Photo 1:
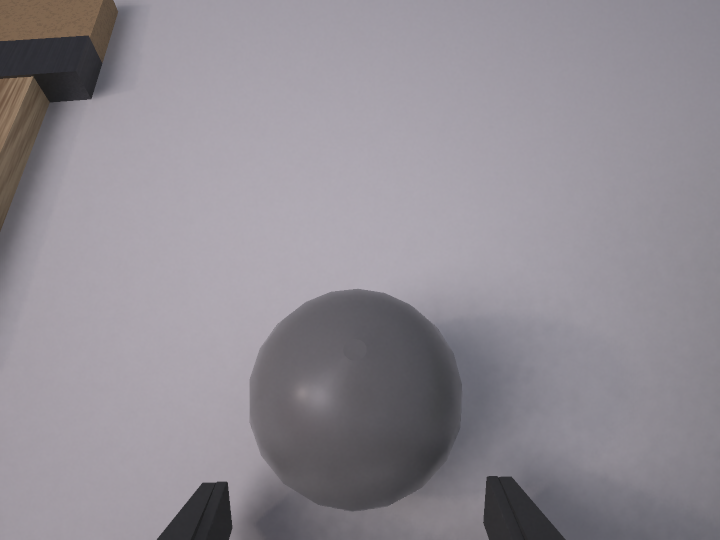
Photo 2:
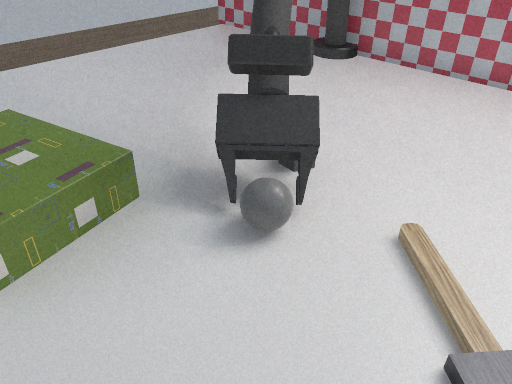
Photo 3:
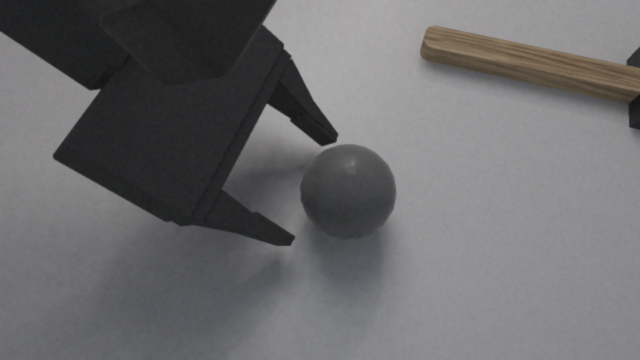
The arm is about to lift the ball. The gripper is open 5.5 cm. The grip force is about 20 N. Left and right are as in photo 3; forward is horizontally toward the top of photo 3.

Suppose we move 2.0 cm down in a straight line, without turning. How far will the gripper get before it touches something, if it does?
About 0.7 cm
